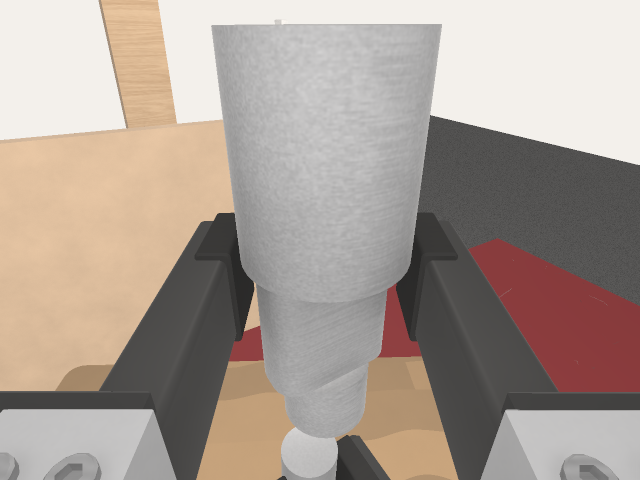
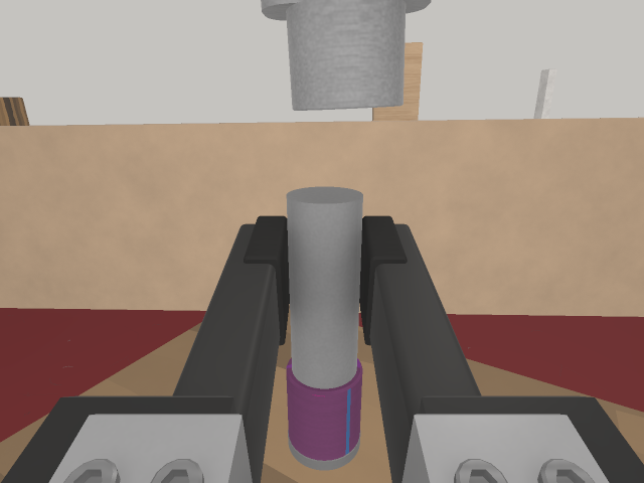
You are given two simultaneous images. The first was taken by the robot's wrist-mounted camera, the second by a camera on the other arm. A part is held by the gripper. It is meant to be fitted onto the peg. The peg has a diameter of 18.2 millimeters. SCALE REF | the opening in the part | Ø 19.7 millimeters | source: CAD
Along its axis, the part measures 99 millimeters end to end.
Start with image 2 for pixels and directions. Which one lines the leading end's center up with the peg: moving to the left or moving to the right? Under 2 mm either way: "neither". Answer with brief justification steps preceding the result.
Leading end at [347, 108], peg at [324, 194]
Gap along the axis ≈ 19.4 mm
Pushed straight on, it lands at [345, 194]
Its miss has a component of 20.6 px to the right
Scale that way ≈ 4.22 px/mm
Offset = 20.6 / 4.22 = 4.9 mm
Final answer: Left

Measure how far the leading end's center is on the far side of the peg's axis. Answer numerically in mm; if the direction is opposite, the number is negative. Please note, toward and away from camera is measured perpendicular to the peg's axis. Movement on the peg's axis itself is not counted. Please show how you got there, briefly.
Image 2: leading end at [347, 108], peg at [324, 194]
Image 1: leading end at [324, 401], peg at [309, 448]
Let g be the gap along the axis, d the offset away from image 2's camera, and s the offset to the right in image 2
s ≈ 4.9 mm
In image 2 it looks 18.9 mm out along the axis: 0.97 g + 0.22 d - 0.01 s = 18.9
In image 1 it looks 12.7 mm out along the axis: 0.55 g + 0.7 d + 0.46 s = 12.7
Solving: g = 19.7 mm, d = -0.5 mm
Final answer: -0.5
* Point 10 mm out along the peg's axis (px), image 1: [310, 428]
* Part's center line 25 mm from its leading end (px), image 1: [325, 340]
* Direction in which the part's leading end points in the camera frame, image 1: [0.00, 0.87, 0.49]
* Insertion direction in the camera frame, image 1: [-0.03, 0.88, 0.47]
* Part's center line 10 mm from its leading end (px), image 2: [346, 57]
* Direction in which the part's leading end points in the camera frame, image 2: [0.04, 0.94, 0.34]
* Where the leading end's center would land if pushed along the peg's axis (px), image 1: [322, 441]
